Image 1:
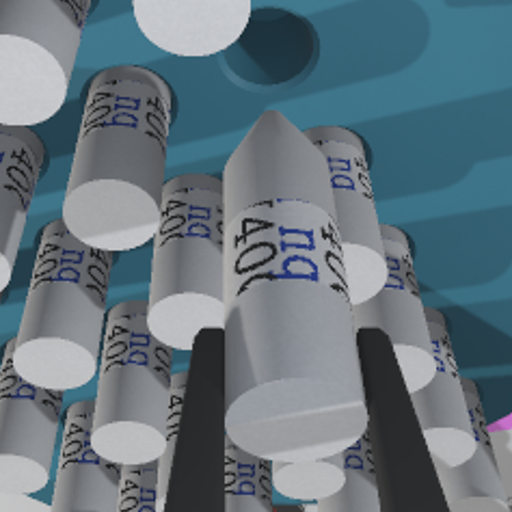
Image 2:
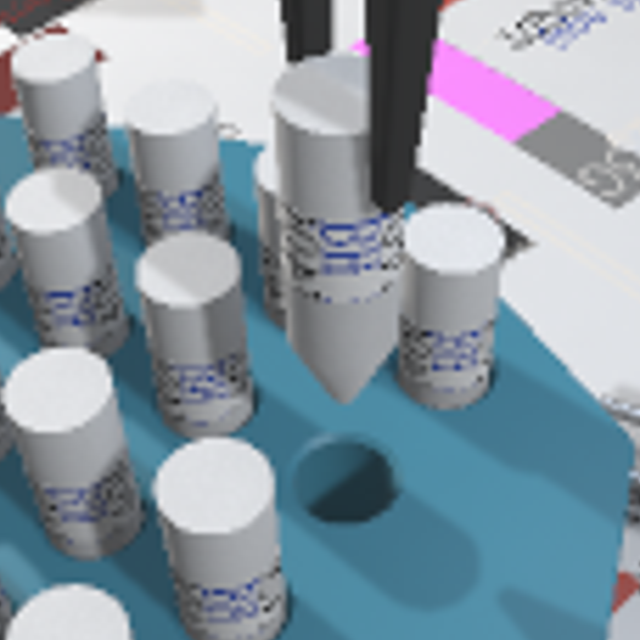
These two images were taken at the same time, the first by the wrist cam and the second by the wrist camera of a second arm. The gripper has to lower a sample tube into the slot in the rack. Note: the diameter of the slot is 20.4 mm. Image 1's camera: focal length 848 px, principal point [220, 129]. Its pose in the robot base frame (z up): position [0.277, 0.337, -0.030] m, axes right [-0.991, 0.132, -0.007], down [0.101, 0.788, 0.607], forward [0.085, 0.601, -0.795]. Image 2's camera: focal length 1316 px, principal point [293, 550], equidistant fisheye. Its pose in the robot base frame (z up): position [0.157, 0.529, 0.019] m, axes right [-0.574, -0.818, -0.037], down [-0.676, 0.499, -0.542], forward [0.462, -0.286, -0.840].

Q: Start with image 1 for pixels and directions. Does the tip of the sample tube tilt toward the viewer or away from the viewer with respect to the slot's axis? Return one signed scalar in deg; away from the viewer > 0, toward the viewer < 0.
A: 0
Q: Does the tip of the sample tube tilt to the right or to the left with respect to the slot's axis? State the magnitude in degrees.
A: 0°
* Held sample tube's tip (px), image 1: [271, 119]
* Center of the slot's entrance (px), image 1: [268, 51]
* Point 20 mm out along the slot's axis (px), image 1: [271, 102]
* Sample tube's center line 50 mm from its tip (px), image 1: [287, 314]
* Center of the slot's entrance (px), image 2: [344, 477]
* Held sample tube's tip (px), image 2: [343, 393]
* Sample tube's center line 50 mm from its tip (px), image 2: [341, 188]
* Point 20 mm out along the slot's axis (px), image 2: [343, 414]
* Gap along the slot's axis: 26 mm
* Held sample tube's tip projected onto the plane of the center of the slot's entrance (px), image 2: [344, 476]
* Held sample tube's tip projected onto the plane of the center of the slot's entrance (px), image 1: [267, 50]
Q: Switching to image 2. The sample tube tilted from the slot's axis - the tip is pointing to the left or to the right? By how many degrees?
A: 0°
